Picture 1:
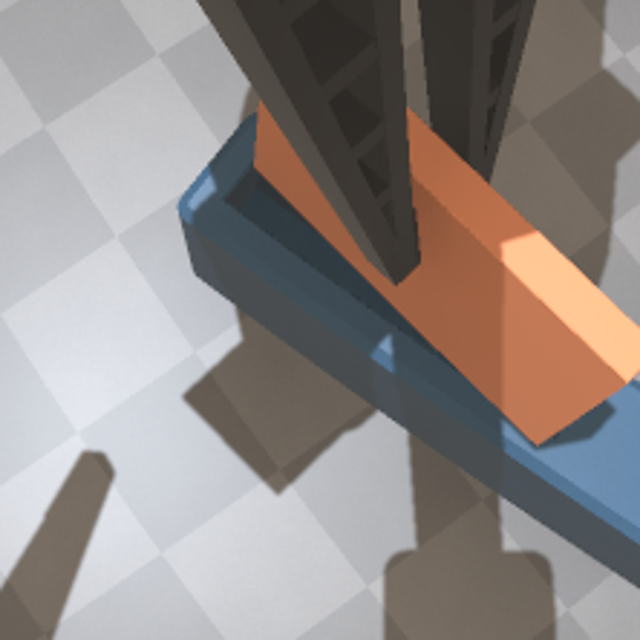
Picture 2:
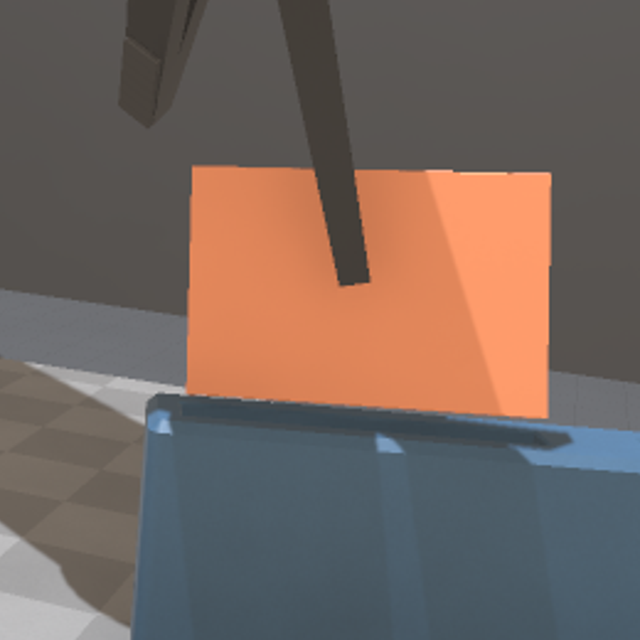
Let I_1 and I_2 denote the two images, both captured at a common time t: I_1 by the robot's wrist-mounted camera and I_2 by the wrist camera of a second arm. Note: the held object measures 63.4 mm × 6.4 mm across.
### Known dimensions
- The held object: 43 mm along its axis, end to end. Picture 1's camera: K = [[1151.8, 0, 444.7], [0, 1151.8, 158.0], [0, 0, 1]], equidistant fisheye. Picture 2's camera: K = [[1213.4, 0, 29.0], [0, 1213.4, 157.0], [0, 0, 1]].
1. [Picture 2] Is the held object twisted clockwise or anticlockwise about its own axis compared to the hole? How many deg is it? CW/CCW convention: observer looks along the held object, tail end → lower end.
clockwise, 10°

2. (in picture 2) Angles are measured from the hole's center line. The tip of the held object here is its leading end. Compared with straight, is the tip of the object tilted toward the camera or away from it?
The tip is tilted 5° toward the camera.

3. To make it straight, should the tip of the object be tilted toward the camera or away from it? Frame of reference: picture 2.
The tip should be tilted 5° away from the camera.

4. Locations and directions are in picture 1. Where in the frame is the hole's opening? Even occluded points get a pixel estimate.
[404, 297]

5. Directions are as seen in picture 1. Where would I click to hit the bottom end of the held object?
[405, 291]

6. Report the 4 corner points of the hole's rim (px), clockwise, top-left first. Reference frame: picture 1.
[257, 158], [583, 392], [554, 436], [225, 199]

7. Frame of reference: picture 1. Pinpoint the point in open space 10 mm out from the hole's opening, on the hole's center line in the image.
[412, 285]

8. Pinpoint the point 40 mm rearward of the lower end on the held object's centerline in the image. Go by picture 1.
[453, 196]

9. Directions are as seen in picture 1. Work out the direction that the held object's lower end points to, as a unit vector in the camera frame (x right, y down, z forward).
[-0.18, 0.41, 0.90]

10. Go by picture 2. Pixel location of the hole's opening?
[360, 422]

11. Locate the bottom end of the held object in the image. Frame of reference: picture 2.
[359, 403]

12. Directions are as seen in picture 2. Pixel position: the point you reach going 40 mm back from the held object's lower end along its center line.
[364, 187]

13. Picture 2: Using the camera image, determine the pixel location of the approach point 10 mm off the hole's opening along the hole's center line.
[364, 369]

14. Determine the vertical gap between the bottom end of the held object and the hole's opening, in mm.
3.6 mm

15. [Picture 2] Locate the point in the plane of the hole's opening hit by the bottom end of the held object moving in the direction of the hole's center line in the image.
[358, 422]

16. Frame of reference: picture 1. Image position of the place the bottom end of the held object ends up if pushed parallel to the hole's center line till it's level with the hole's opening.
[402, 296]
